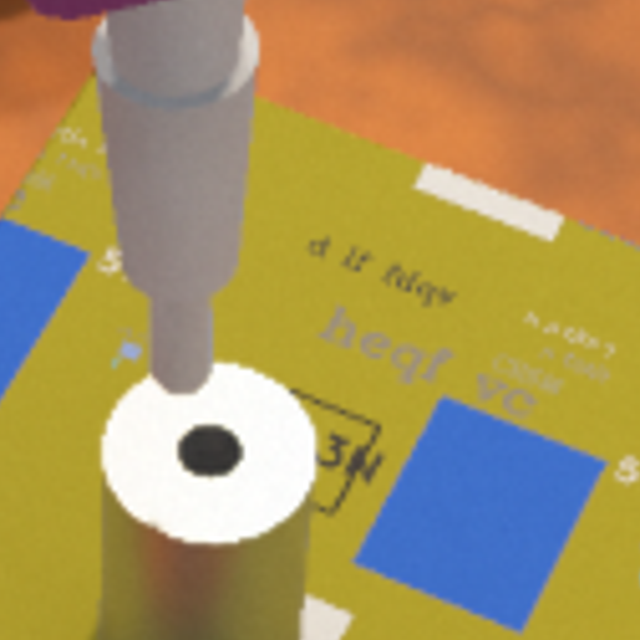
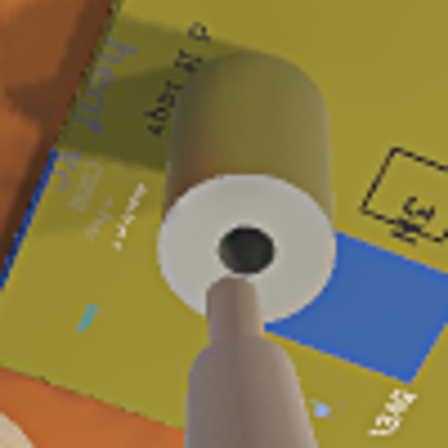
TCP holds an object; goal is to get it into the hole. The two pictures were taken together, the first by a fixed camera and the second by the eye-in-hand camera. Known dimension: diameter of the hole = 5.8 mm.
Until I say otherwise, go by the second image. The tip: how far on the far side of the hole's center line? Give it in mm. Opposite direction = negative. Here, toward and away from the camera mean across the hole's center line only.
-3
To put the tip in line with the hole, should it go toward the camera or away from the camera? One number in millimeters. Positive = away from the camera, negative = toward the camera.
3
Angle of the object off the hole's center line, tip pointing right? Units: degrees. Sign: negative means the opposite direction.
-4.7
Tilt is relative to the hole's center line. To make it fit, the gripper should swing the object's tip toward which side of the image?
Right
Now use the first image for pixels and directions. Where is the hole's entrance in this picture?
(209, 451)
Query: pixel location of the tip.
(182, 378)
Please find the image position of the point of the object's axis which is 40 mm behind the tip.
(175, 33)
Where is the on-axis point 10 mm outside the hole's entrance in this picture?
(213, 381)
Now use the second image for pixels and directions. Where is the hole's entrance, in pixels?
(246, 250)
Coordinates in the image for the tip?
(231, 294)
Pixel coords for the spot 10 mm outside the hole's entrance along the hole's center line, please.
(244, 305)
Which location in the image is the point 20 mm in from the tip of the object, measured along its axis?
(245, 414)
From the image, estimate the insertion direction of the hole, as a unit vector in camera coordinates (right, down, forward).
[0.08, -0.61, 0.79]
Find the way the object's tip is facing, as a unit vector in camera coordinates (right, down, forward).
[0.00, -0.57, 0.82]
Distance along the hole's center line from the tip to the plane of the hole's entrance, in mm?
12 mm
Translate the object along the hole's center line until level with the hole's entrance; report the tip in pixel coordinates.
(234, 228)
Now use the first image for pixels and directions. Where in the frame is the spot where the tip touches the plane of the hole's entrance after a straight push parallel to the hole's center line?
(178, 461)
